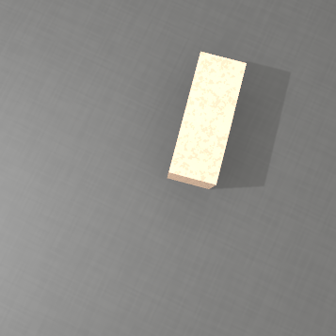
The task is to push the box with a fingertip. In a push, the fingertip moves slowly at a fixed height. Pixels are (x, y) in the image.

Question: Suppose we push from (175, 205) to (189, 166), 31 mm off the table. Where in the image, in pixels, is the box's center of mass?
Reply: (204, 123)

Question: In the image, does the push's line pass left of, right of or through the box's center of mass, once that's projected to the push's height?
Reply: Through it

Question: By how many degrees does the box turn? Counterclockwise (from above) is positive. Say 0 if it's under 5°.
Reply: 0
